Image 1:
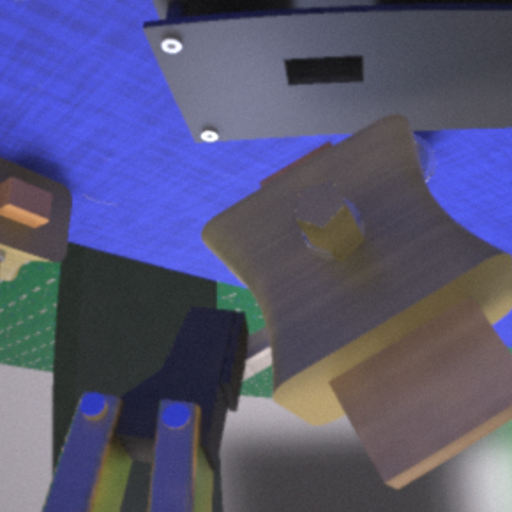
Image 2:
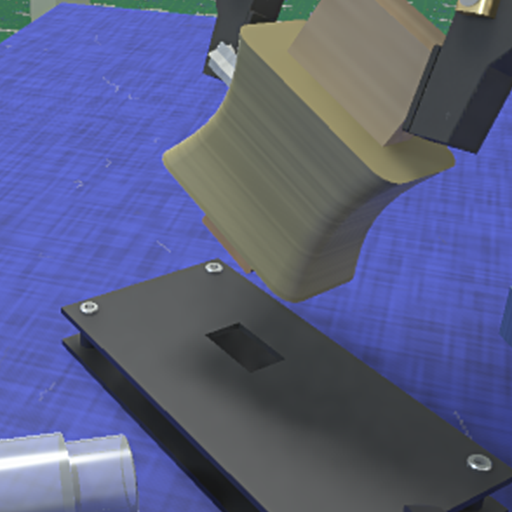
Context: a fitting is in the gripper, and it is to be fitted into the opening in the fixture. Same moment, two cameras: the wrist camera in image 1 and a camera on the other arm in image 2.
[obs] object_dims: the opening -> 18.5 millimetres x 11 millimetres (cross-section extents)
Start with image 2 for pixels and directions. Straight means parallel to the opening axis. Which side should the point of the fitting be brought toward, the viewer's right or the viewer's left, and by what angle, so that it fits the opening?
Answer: The viewer's right, 26°
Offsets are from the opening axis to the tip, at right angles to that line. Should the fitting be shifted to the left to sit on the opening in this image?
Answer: No
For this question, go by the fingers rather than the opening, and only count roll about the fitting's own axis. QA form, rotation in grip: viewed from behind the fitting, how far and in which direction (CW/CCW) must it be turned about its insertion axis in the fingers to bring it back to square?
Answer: 16° CW
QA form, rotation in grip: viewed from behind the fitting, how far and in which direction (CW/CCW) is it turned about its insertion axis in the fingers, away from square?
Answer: 16° CCW
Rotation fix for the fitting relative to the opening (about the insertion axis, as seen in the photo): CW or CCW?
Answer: CW
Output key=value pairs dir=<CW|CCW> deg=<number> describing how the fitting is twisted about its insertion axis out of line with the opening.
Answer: dir=CCW deg=11
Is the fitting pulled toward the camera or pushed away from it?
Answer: pushed
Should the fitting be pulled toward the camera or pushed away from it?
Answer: pulled
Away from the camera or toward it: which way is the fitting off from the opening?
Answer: away
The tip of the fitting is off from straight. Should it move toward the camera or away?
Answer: toward
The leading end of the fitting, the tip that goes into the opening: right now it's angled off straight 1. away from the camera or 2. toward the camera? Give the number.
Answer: 1
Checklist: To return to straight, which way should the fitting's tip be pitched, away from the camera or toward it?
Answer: The tip should be pitched 11° toward the camera.
